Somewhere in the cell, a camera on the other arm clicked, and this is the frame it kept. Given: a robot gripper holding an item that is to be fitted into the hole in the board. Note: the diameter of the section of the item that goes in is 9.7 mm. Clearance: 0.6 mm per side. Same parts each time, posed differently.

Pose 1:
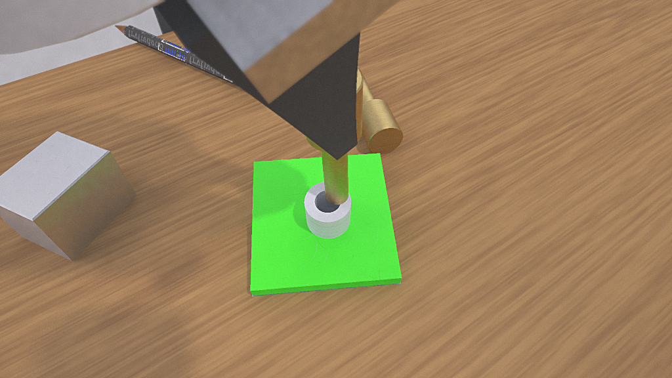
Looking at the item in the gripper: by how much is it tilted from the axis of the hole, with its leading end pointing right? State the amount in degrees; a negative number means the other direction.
2
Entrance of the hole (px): (327, 201)
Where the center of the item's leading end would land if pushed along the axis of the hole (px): (337, 195)
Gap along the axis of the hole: 1 mm

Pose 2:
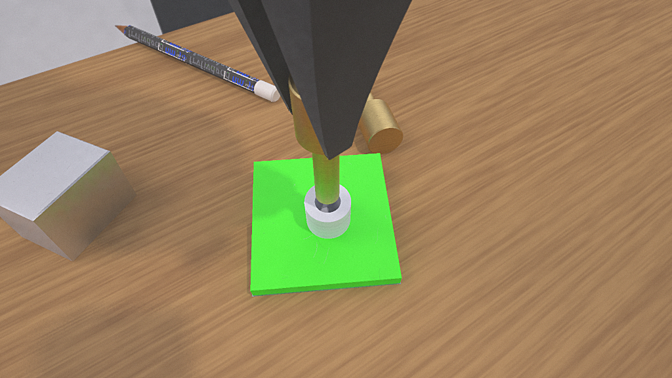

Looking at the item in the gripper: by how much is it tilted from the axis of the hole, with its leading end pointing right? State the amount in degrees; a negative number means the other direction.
0
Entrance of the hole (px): (327, 201)
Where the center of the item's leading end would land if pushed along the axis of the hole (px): (327, 201)
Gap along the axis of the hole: 6 mm

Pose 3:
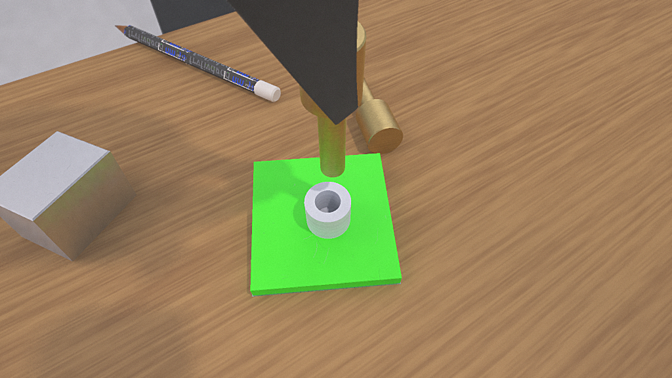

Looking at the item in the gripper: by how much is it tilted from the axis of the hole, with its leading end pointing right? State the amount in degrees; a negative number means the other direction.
0
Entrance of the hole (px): (327, 201)
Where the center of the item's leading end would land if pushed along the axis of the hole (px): (333, 188)
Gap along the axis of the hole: 16 mm

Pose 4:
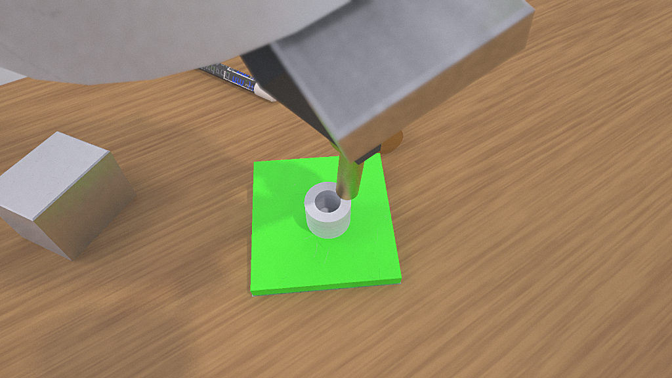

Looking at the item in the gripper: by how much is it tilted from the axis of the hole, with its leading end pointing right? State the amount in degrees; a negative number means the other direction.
-3
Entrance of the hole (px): (327, 201)
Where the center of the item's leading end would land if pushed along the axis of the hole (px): (347, 190)
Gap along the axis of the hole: 0 mm

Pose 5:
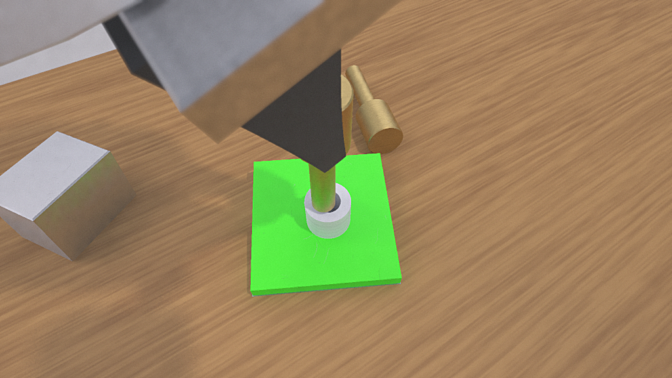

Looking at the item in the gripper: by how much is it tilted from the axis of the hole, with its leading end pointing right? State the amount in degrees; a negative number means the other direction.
0
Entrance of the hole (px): (327, 201)
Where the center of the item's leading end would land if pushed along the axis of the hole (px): (323, 205)
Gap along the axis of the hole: 3 mm

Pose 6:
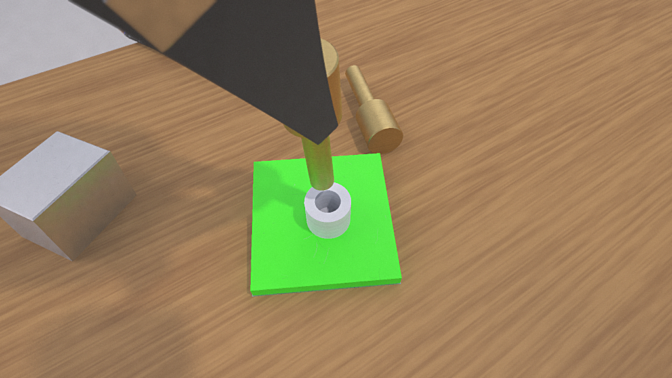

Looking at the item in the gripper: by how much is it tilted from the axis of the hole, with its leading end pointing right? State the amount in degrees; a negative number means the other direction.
3
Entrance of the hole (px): (327, 201)
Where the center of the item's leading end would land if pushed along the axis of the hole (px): (322, 194)
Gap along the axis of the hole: 11 mm

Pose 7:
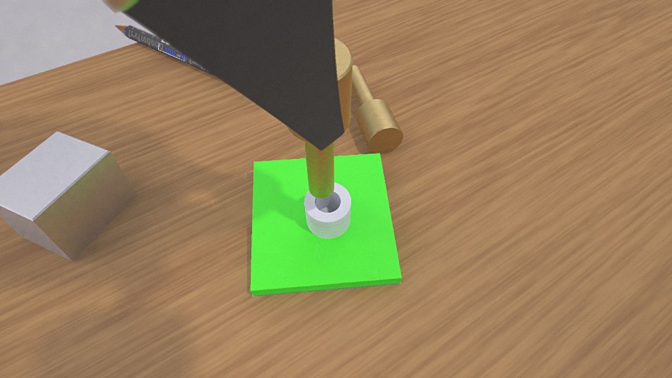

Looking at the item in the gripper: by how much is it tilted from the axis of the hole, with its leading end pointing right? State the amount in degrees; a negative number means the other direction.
0
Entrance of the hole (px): (327, 201)
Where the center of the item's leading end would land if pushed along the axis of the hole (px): (322, 208)
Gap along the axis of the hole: 16 mm
